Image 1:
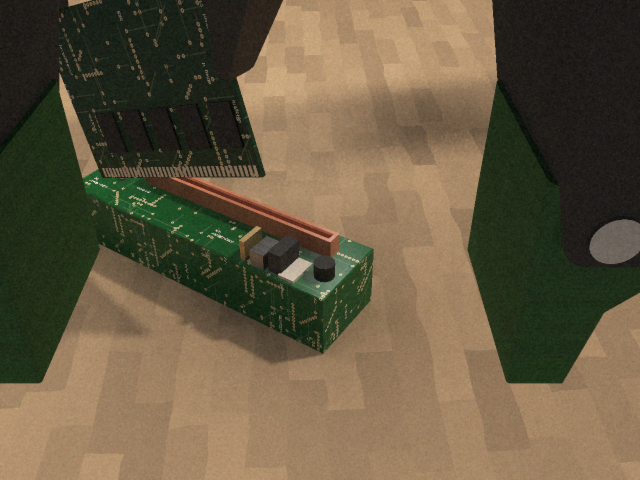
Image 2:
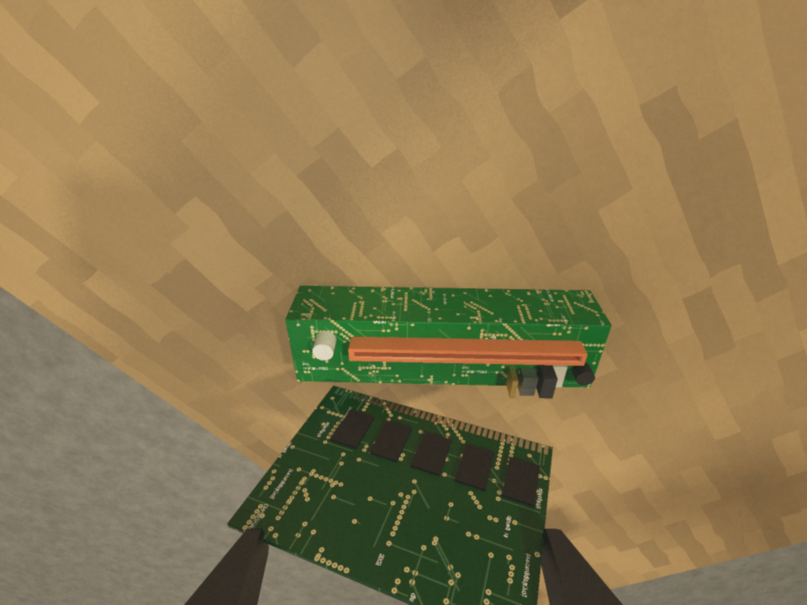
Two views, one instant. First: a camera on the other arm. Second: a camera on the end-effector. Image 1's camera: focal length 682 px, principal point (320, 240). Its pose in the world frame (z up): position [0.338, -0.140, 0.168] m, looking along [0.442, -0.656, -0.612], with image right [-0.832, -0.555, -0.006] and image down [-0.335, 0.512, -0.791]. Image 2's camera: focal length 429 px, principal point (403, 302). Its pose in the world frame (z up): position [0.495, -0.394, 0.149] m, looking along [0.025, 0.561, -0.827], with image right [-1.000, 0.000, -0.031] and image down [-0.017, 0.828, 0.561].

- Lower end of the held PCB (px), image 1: (175, 176)
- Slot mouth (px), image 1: (234, 198)
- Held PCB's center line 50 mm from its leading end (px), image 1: (121, 27)
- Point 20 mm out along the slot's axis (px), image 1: (229, 149)
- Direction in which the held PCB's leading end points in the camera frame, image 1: [0.25, 0.88, 0.40]
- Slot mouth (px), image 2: (466, 357)
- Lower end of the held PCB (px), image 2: (434, 415)
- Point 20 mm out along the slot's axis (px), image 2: (472, 398)
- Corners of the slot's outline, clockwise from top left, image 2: (357, 353), (576, 357), (575, 361), (358, 357)
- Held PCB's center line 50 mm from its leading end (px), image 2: (377, 546)
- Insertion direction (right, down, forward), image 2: [0.03, -0.56, 0.83]
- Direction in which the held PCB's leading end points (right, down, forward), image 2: [0.35, -0.48, 0.80]
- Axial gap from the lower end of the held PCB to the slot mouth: 13 mm
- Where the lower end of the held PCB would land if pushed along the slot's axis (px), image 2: (433, 387)
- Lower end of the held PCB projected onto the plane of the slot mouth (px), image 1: (180, 209)
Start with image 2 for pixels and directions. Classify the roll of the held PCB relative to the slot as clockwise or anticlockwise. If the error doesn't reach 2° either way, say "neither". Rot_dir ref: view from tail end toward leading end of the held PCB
neither
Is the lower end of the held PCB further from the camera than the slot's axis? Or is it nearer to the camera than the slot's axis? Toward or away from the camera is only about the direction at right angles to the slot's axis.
Further
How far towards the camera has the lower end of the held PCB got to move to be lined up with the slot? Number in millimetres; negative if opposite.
14
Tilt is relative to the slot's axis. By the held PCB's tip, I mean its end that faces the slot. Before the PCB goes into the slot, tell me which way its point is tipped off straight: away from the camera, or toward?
Away
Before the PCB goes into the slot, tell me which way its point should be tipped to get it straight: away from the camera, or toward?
Toward
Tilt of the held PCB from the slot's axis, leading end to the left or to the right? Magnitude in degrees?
Right, 18°
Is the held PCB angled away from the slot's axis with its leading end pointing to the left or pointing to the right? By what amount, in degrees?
Right, 18°
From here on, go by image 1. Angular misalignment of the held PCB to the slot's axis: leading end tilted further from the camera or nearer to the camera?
Nearer
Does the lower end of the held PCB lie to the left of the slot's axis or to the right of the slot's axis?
Left
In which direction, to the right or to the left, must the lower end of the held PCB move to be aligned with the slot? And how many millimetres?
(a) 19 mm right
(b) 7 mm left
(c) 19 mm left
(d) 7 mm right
a
